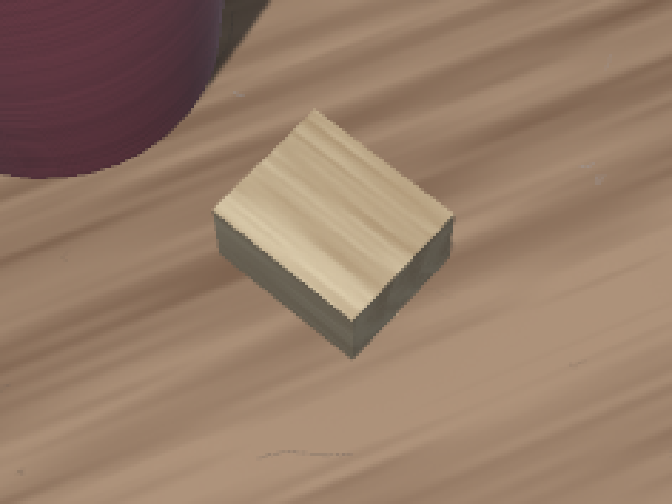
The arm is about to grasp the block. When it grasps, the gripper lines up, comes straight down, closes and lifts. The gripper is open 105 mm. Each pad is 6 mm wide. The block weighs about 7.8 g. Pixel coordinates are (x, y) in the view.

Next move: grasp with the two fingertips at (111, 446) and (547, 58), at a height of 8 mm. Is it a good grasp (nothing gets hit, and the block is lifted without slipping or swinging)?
Yes
